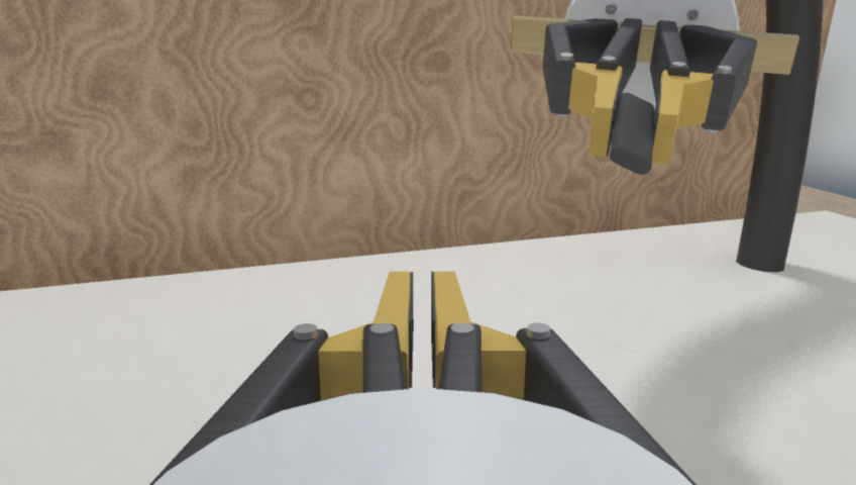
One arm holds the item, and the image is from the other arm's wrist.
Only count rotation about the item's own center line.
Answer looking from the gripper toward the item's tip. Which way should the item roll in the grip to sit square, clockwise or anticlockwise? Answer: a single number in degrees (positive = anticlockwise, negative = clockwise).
-24
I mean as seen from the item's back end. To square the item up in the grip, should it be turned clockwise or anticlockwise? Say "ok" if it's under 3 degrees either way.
Clockwise
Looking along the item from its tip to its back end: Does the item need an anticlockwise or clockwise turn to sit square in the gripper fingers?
Anticlockwise
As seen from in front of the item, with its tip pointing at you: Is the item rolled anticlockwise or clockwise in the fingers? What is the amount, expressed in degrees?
24 degrees clockwise
